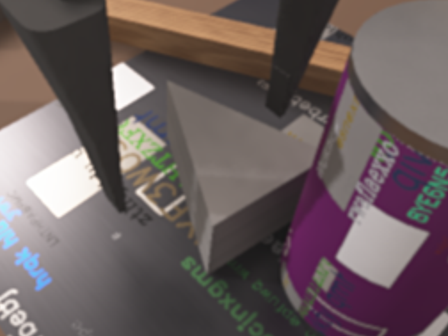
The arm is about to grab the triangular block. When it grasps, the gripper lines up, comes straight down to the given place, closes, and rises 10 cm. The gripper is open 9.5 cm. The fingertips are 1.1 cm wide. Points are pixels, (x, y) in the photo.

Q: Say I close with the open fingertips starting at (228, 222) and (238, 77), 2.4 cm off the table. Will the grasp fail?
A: Yes.
